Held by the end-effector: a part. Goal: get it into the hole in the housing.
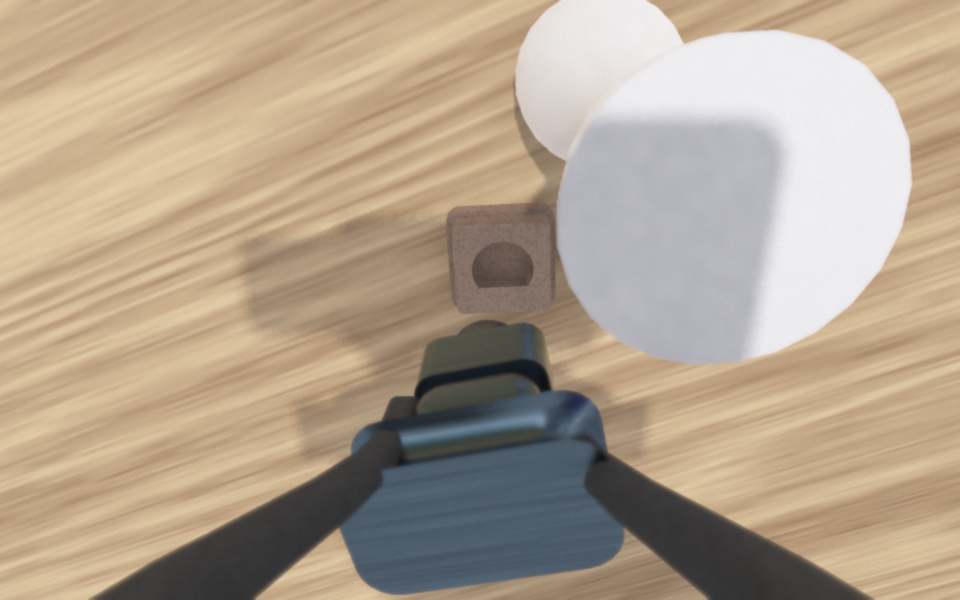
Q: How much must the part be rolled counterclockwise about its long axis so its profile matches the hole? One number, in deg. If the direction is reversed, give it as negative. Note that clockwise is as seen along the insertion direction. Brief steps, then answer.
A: Across its tip, its midline runs from (454, 358) to (523, 345)
Matched to the hole, that would run from (453, 352) to (524, 350)
So it's rolled about 10° counterclockwise
Answer: -10
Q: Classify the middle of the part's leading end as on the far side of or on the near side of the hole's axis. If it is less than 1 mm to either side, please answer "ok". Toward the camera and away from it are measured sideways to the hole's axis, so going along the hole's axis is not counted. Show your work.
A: Tip at (488, 351), hole at (502, 270)
Gap along the axis ≈ 51.4 mm
Pushed straight in, it lands at (487, 262)
Its miss has a component of 8.6 px to the near side
Scale that way ≈ 3.07 px/mm
Offset = 8.6 / 3.07 = 2.8 mm
Answer: Near side
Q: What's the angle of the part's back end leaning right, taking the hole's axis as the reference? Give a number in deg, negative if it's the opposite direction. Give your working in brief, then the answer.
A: Tip at (488, 351)
50 mm back along its center line: (479, 498)
If it were straight, that would be at (491, 509)
The difference has a component of 11.3 px left
At about 6.11 px/mm, that's 11.3 / 6.11 = 1.8 mm
Its back end leans asin(1.8 / 50) = 2° that way, so its tip points right
Answer: -2
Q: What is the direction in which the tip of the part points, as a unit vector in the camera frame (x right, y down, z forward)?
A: [0.04, -0.40, 0.91]
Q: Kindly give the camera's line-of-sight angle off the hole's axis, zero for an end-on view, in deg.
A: 24
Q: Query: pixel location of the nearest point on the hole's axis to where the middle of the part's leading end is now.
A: (508, 361)
